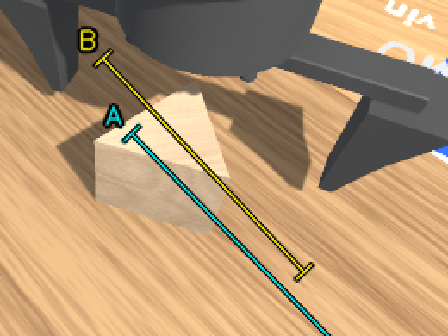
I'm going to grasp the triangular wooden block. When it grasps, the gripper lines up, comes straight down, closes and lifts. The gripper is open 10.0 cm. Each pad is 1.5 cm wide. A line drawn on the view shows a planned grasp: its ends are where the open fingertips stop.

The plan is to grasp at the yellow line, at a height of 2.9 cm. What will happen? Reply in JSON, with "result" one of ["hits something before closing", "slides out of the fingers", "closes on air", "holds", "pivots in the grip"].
{"result": "holds"}
